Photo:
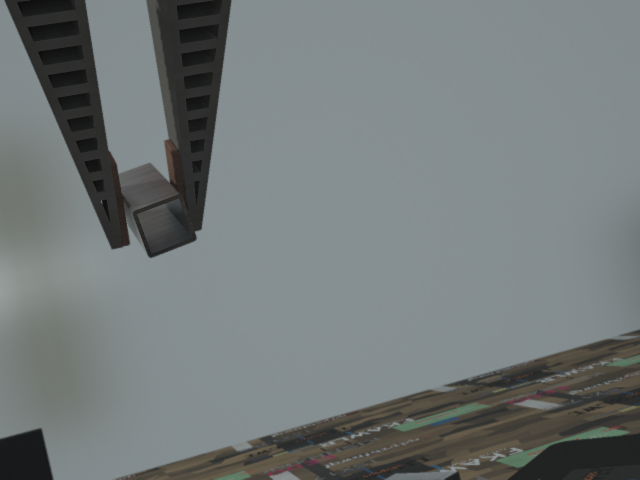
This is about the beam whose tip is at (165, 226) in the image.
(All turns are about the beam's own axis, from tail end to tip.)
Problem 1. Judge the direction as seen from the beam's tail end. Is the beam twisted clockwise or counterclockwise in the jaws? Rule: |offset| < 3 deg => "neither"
Clockwise
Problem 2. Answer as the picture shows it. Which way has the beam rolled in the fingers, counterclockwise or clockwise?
Counterclockwise
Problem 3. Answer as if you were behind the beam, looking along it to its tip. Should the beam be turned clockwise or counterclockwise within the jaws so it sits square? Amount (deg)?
9.2 deg counterclockwise
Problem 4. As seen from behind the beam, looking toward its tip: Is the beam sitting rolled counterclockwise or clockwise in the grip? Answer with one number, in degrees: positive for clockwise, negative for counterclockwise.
9.2
